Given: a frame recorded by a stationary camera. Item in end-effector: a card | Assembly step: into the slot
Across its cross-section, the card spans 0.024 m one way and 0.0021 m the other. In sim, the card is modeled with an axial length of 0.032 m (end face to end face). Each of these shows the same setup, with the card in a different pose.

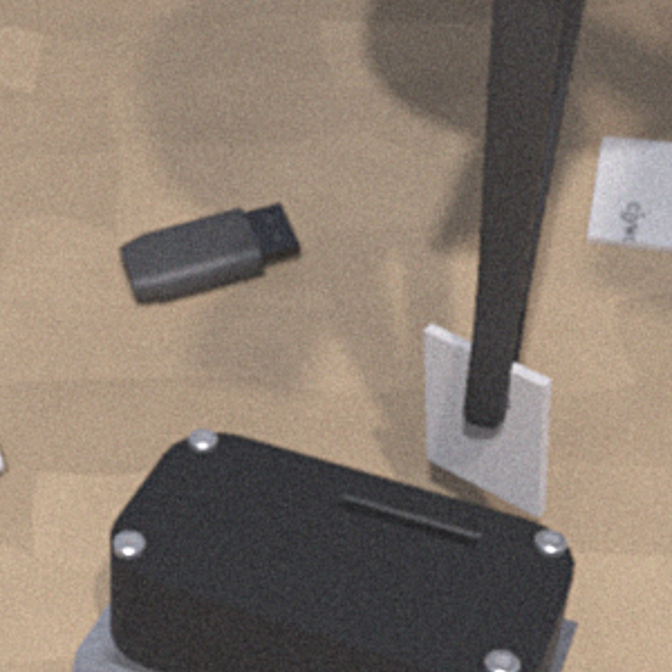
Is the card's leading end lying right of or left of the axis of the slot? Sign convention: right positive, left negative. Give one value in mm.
12
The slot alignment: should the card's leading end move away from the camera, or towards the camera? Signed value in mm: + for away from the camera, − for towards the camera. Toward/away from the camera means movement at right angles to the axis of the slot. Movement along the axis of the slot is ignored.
-11
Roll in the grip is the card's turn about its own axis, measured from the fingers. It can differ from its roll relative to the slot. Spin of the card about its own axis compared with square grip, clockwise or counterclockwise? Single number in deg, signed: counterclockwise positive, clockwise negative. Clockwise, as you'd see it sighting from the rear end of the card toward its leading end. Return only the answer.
-24
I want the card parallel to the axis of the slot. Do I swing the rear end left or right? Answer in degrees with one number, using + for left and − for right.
-7
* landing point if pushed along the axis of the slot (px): (483, 493)
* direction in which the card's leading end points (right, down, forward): [0.14, 0.71, 0.69]

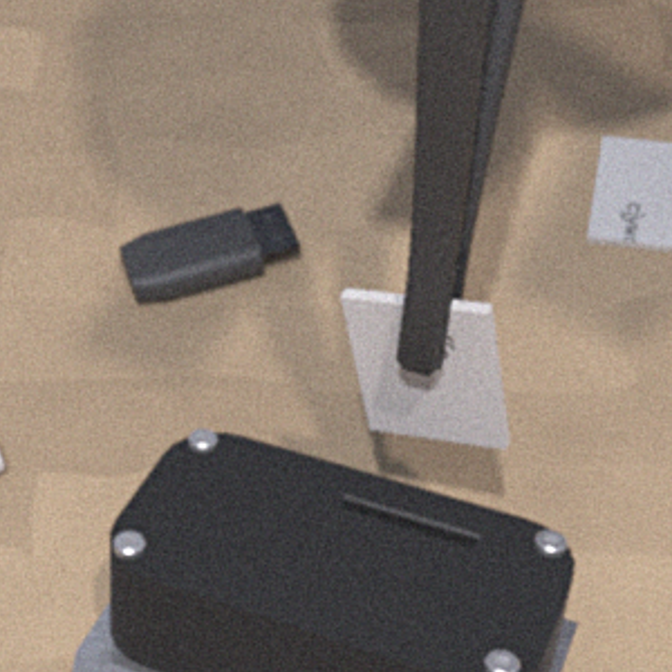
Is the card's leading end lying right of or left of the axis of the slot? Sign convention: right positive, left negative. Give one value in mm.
3
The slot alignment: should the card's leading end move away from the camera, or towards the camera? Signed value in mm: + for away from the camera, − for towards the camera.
-1
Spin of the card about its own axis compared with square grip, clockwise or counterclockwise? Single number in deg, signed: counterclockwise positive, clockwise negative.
-1
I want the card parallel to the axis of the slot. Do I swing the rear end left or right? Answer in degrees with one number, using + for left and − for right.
-13
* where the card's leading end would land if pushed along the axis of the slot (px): (426, 519)
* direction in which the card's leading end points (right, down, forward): [0.25, 0.67, 0.70]

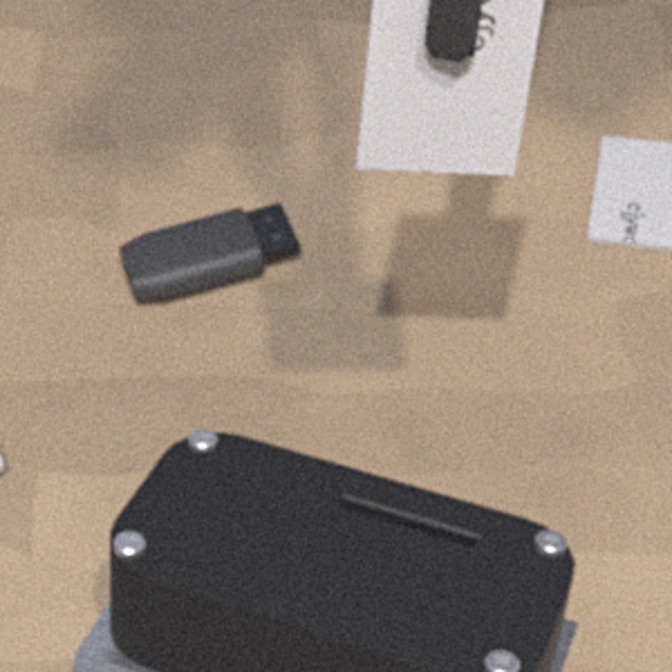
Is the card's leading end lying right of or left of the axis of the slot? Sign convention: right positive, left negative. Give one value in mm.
-4
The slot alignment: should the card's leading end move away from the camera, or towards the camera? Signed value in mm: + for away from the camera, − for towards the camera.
-4
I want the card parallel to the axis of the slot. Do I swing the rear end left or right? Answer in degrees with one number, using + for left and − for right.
0
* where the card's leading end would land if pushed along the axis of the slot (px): (389, 502)
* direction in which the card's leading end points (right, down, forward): [-0.01, 0.79, 0.61]

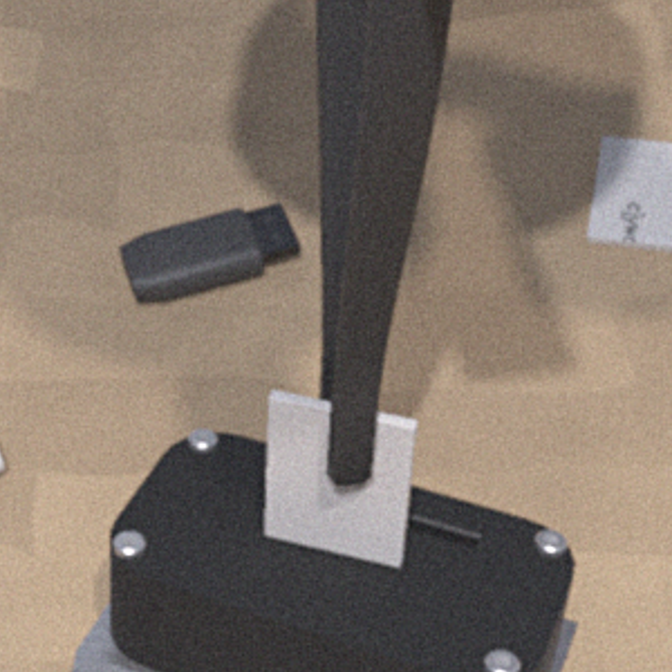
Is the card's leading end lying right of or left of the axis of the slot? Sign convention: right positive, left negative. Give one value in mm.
-12
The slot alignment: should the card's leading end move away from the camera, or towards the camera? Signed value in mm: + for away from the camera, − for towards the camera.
10
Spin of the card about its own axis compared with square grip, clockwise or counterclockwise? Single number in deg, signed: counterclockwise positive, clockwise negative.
-26
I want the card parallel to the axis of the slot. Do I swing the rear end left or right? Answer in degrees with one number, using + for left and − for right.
-2
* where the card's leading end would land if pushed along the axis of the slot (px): (333, 549)
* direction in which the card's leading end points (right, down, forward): [0.03, 0.75, 0.66]

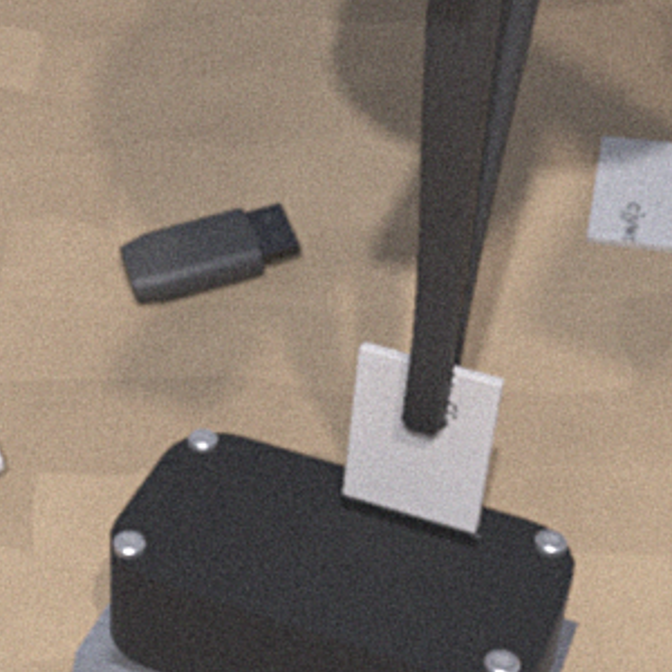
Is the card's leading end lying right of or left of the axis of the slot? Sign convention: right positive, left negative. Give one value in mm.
0
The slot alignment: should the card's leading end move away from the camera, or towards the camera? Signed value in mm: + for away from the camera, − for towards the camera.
0
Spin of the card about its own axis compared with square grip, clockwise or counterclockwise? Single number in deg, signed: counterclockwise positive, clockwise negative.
0
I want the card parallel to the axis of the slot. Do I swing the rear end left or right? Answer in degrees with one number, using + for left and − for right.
0
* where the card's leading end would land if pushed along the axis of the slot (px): (408, 520)
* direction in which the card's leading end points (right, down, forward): [-0.01, 0.79, 0.61]
